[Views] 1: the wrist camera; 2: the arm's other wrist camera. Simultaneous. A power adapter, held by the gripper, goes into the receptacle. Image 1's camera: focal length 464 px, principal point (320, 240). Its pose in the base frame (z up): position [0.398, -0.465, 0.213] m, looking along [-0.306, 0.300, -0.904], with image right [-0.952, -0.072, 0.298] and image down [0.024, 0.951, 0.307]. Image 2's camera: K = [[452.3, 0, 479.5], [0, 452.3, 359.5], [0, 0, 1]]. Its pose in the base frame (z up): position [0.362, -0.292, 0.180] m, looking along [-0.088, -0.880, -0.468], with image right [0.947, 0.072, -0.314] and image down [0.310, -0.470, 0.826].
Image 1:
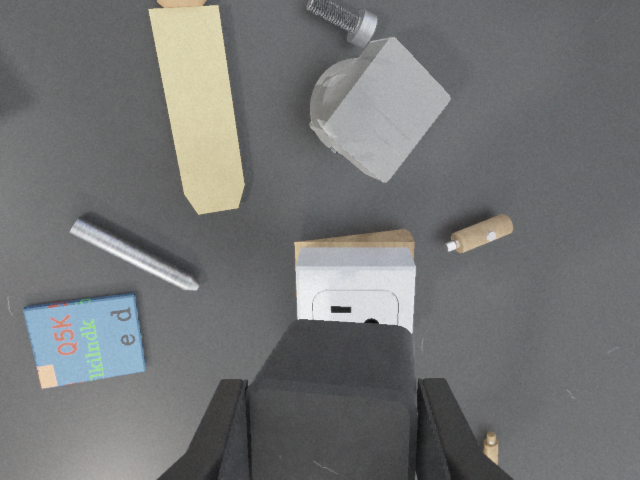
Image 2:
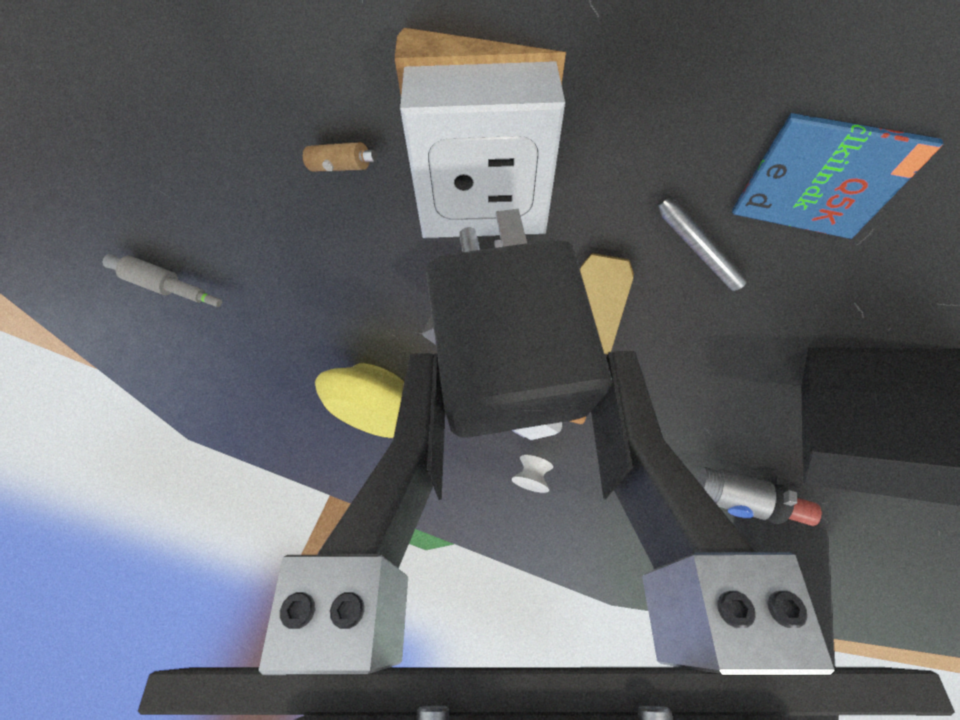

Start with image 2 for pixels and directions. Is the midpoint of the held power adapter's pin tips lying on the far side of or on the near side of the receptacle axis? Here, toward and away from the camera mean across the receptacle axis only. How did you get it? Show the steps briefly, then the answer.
Image 2: tip at (487, 228), receptacle at (483, 182)
Image 1: tip at (354, 344), receptacle at (355, 325)
Let g be the gap along the axis, d the offset away from image 2's camera, and s the offset to the right in image 2
s ≈ 0.6 mm
In image 2 it looks 12.3 mm out along the axis: 0.63 g + 0.78 d = 12.3
In image 1 it looks 6.2 mm out along the axis: 0.49 g - 0.87 d - 0.01 s = 6.2
Solving: g = 16.7 mm, d = 2.3 mm
Answer: Far side
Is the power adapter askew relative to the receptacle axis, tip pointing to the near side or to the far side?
Near side
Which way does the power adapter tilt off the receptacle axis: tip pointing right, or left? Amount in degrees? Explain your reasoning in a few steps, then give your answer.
Tip at (487, 228)
50 mm back along its center line: (522, 395)
If it were straight, that would be at (496, 386)
The difference has a component of 26.4 px right
At about 4.27 px/mm, that's 26.4 / 4.27 = 6.2 mm
Its rear end leans asin(6.2 / 50) = 7° that way, so its tip points left
Answer: Left, 7 degrees
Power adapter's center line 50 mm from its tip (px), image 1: (331, 436)
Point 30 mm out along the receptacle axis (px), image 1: (357, 374)
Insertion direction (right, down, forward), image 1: [0.05, -0.33, 0.94]
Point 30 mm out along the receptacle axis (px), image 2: (487, 258)
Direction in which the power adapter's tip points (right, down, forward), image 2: [-0.16, -0.91, 0.37]
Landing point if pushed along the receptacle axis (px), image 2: (485, 188)
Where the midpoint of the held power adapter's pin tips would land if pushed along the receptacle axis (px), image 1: (353, 319)
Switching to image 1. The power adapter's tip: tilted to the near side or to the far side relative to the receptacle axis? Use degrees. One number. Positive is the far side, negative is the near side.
8
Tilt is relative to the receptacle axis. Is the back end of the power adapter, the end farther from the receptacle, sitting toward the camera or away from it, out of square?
Toward the camera
